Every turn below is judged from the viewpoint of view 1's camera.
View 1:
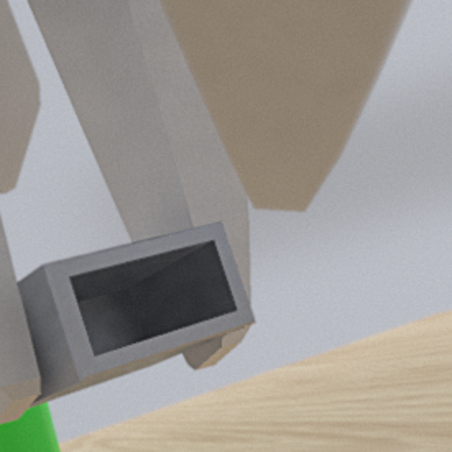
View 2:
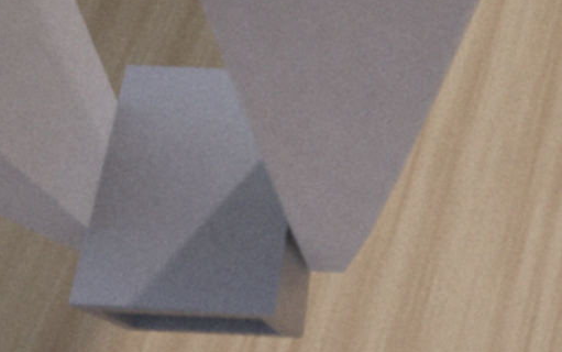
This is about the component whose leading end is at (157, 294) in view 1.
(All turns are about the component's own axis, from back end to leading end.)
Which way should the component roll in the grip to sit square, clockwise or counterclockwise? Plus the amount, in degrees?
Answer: 4 degrees clockwise

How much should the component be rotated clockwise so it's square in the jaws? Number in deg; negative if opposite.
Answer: 4
